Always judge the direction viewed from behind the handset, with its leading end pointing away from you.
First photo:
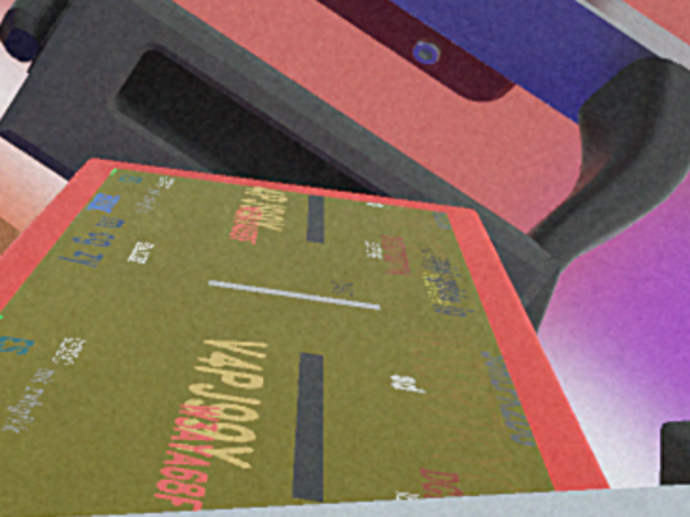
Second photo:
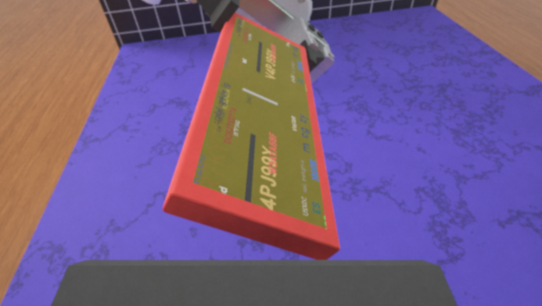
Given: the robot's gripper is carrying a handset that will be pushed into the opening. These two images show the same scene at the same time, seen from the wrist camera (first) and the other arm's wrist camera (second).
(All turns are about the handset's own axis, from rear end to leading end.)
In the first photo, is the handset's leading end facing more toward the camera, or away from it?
away

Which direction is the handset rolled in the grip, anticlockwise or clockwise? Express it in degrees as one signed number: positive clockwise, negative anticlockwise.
12

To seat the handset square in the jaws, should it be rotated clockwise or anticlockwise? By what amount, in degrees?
12 degrees anticlockwise
